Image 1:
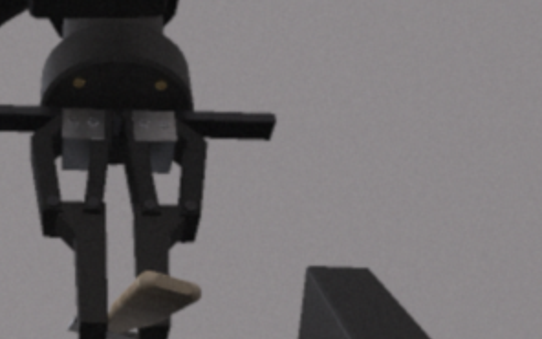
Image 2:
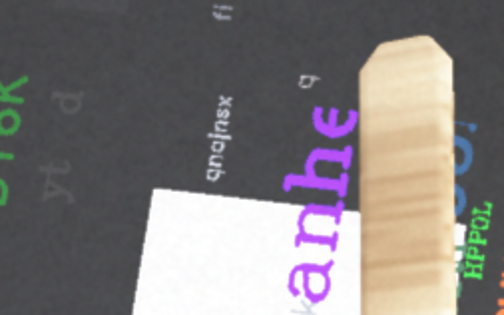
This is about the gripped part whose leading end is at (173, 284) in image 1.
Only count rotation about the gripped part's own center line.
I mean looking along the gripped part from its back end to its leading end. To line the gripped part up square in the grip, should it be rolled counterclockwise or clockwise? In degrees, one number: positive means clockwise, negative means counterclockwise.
12.2
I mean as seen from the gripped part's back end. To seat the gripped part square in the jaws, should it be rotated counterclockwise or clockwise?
Clockwise
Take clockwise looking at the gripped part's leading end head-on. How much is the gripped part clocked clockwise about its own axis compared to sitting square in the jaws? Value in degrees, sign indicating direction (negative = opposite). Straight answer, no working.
12.2
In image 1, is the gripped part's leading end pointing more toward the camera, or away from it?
Toward
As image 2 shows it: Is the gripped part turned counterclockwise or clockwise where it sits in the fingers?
Counterclockwise
